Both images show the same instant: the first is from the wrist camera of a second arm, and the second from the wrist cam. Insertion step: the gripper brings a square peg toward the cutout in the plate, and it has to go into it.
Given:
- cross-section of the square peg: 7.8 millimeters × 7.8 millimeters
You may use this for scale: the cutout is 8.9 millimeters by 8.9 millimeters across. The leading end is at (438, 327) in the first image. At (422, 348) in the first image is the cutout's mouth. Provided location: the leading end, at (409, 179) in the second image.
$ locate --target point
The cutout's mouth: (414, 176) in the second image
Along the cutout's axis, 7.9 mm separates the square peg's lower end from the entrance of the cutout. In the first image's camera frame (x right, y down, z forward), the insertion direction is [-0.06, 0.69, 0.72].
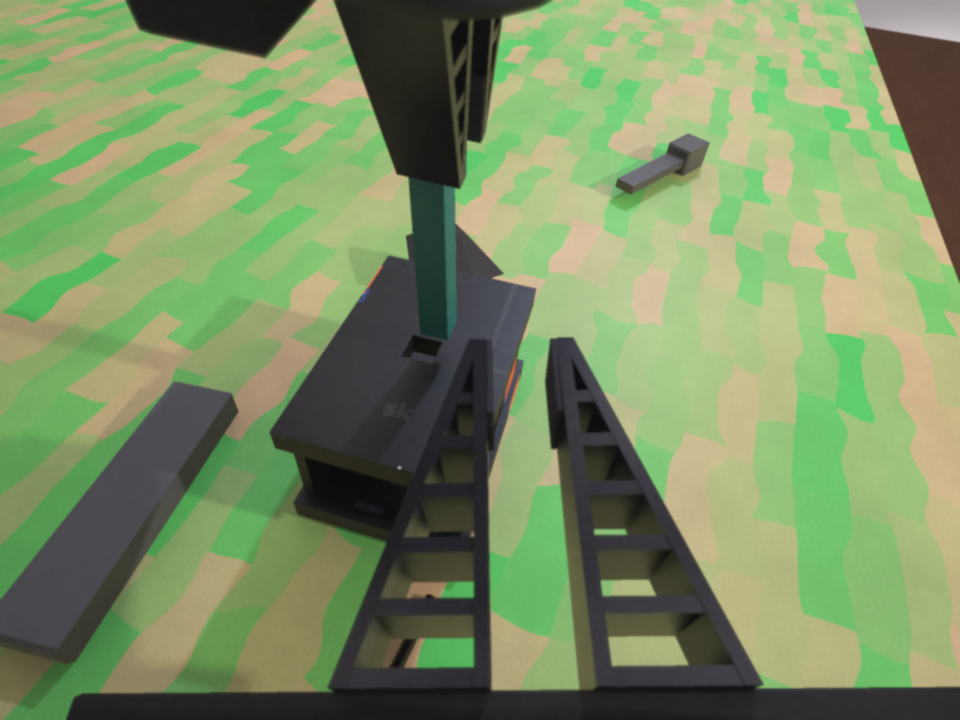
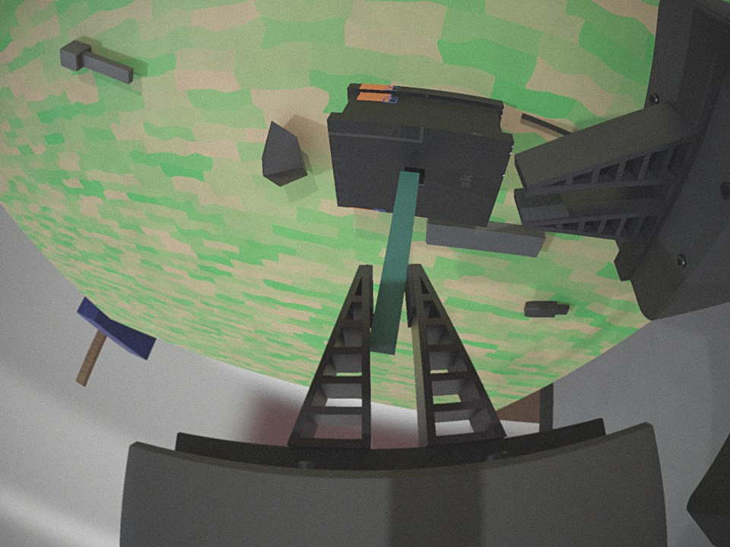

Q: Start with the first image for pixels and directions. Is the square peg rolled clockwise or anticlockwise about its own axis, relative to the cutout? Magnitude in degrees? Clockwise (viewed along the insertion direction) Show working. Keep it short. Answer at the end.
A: Across its leading end, its midline runs from (424, 324) to (452, 330)
Matched to the cutout, that would run from (424, 324) to (452, 330)
So it's rolled about 0°
So: 0°
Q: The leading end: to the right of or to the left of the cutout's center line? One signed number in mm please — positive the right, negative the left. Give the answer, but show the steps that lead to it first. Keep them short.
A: Leading end at (438, 327), cutout at (422, 348)
Gap along the axis ≈ 7.9 mm
Pushed straight in, it lands at (438, 348)
Its miss has a component of 16.0 px to the right
Scale that way ≈ 3.58 px/mm
Offset = 16.0 / 3.58 = 4.5 mm
So: +4.5
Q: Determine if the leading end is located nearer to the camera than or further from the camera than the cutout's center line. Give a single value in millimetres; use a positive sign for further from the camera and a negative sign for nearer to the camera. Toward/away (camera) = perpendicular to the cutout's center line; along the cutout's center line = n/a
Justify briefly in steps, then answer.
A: The first image: leading end at (438, 327), cutout at (422, 348)
The second image: leading end at (409, 179), cutout at (414, 176)
Let g be the gap along the axis, d the offset away from the first image's camera, and s the offset to the right in the first image
s ≈ 4.5 mm
In the first image it looks 5.6 mm out along the axis: 0.7 g + 0.71 d - 0.01 s = 5.6
In the second image it looks -1.8 mm across the axis (right is positive): -0.93 d - 0.38 s = -1.8
Solving: g = 8.0 mm, d = 0.1 mm
So: +0.1
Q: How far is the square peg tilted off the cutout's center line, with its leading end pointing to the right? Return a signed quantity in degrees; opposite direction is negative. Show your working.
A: Leading end at (438, 327)
30 mm back along its center line: (434, 234)
If it were straight, that would be at (440, 234)
The difference has a component of 5.6 px to the left
At about 4.31 px/mm, that's 5.6 / 4.31 = 1.3 mm
Its tail end leans asin(1.3 / 30) = 2° that way, so its leading end points to the right
So: +2
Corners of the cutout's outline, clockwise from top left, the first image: (412, 334), (442, 341), (432, 363), (401, 355)
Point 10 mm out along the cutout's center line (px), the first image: (421, 322)
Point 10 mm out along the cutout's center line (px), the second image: (412, 190)
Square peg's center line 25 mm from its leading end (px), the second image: (402, 223)
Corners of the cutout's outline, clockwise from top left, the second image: (405, 166), (425, 169), (423, 185), (403, 182)
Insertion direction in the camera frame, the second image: [0.21, -0.81, 0.55]
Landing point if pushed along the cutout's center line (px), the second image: (411, 168)
